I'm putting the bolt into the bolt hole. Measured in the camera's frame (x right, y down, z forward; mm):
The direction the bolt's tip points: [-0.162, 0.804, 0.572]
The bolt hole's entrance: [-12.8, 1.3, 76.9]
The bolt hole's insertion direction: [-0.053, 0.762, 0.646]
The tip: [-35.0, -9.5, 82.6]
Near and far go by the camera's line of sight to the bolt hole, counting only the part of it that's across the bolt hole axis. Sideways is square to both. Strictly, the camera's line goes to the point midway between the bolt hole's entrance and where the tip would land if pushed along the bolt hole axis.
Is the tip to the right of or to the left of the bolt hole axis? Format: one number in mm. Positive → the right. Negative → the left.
-17.7
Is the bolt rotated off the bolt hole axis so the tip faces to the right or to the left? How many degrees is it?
Left, 8°
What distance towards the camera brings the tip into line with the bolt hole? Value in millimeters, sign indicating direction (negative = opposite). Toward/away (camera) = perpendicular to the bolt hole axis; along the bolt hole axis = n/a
17.9
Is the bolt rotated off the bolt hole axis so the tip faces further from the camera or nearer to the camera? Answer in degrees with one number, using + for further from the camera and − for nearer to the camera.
-3
